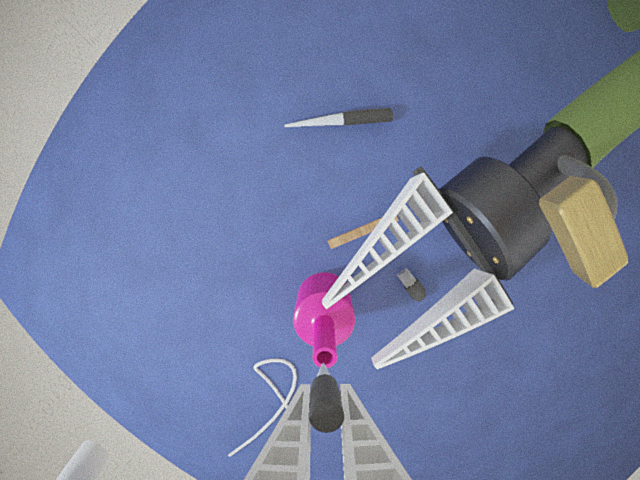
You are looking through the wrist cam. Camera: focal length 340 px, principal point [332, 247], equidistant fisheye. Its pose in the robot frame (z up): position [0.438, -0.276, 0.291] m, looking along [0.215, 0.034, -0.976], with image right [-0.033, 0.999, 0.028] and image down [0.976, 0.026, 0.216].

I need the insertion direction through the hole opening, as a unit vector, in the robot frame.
[0.00, 0.00, -1.00]
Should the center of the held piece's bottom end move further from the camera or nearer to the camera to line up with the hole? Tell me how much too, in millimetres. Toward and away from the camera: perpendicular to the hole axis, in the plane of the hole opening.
further, 1.2 mm
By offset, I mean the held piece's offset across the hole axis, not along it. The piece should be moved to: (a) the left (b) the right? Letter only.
b
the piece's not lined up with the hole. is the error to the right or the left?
to the left
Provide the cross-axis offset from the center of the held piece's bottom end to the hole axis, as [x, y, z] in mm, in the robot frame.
[1.1, 1.1, 0.0]
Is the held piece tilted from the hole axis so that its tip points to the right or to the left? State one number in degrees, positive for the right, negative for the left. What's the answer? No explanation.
-1
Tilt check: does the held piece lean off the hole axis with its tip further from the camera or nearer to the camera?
further
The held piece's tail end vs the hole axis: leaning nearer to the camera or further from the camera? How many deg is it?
nearer, 21°
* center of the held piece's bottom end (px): [323, 365]
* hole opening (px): [324, 357]
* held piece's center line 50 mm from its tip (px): [324, 385]
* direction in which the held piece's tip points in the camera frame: [-0.04, 0.14, 0.99]
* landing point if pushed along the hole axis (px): [323, 356]
